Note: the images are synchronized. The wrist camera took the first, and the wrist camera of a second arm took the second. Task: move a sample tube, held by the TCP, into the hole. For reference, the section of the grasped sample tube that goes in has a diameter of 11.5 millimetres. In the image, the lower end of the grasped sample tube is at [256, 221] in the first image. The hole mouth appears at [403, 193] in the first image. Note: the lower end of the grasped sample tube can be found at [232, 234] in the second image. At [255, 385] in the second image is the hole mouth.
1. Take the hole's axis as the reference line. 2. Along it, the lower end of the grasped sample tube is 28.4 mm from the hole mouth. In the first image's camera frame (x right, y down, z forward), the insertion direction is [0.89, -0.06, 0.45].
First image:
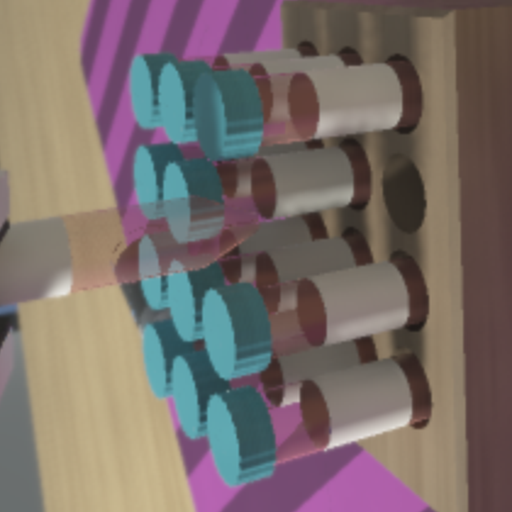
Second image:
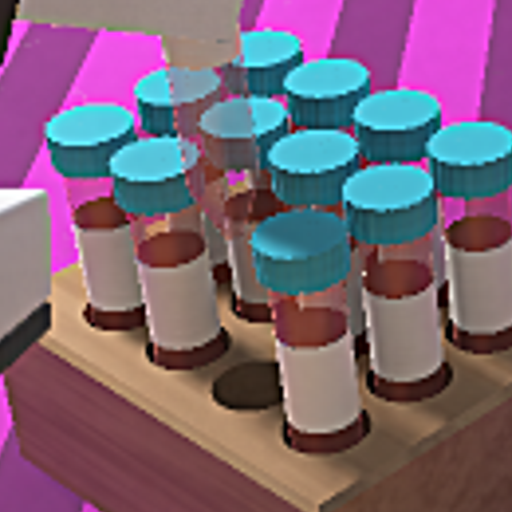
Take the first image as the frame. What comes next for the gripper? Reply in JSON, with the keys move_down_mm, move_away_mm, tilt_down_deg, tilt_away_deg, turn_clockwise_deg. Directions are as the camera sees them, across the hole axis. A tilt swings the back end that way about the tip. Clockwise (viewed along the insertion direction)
{"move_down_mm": -0.5, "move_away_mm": -1.0, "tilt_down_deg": 0, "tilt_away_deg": 0, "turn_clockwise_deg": 0}
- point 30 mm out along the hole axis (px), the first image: [249, 219]
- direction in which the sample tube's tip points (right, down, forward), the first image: [0.89, -0.06, 0.45]
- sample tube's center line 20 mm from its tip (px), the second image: [214, 123]
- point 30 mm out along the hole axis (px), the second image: [230, 229]
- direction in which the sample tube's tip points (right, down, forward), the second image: [0.02, 0.84, 0.54]
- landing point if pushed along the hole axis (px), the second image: [256, 381]
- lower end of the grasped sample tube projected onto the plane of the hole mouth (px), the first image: [401, 196]
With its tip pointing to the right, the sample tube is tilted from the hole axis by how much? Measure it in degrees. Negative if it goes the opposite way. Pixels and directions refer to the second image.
-0.1
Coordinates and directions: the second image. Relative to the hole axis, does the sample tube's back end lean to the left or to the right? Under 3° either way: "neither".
neither
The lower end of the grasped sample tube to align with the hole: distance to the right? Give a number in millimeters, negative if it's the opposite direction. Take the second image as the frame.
-0.2
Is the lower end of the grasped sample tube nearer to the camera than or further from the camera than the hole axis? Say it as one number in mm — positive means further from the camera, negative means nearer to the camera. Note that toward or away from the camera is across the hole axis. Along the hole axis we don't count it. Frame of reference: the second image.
1.1
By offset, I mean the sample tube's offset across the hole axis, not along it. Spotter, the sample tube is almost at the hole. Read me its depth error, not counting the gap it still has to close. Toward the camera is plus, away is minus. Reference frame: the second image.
-1.1 mm
